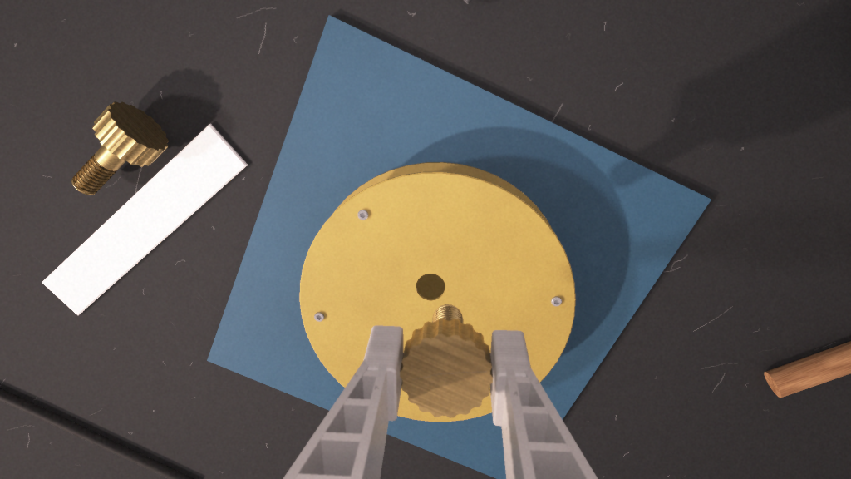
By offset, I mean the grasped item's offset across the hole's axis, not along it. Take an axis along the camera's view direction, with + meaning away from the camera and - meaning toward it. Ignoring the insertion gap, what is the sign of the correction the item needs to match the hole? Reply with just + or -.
+
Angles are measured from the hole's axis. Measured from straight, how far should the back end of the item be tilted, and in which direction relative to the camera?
4°, away from the camera
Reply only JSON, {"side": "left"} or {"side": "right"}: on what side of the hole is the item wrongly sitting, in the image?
{"side": "right"}
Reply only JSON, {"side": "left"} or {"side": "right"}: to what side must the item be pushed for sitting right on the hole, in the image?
{"side": "left"}
